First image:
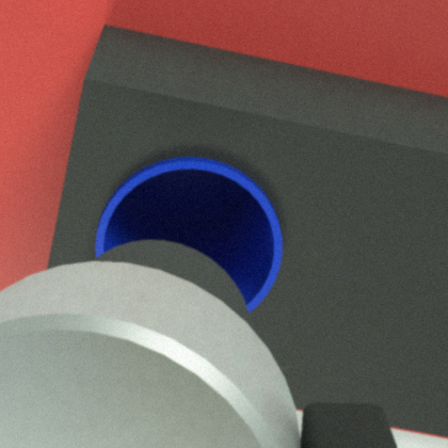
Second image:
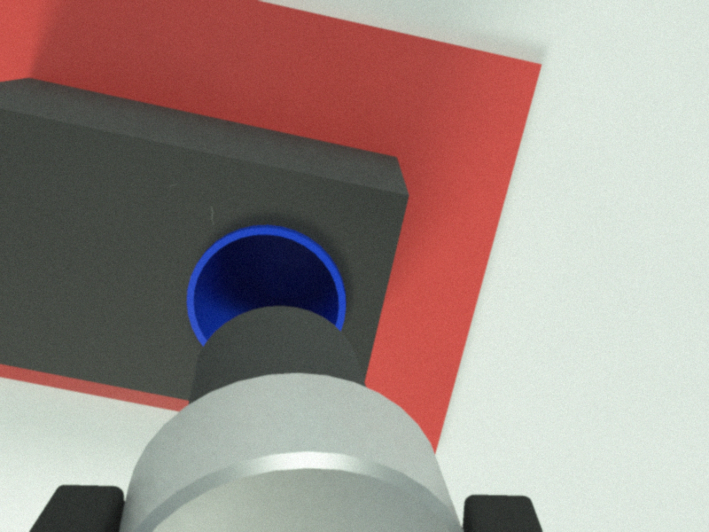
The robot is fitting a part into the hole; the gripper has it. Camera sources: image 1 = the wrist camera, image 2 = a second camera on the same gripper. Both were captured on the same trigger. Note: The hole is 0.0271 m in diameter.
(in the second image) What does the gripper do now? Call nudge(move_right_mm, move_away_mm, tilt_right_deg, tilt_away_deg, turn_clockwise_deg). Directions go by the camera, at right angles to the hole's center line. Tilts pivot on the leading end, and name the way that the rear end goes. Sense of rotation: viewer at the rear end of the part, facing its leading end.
nudge(-5.0, -0.1, -9, -5, 0)
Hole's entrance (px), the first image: (188, 249)
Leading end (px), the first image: (155, 333)
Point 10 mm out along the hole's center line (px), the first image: (190, 276)
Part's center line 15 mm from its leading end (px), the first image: (135, 382)
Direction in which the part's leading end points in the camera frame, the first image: [0.13, -0.16, 0.98]
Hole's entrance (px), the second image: (266, 304)
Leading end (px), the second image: (277, 379)
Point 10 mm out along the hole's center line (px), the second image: (260, 323)
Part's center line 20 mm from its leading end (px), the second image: (283, 461)
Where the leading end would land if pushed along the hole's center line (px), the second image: (292, 312)
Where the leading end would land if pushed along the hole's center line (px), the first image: (158, 240)
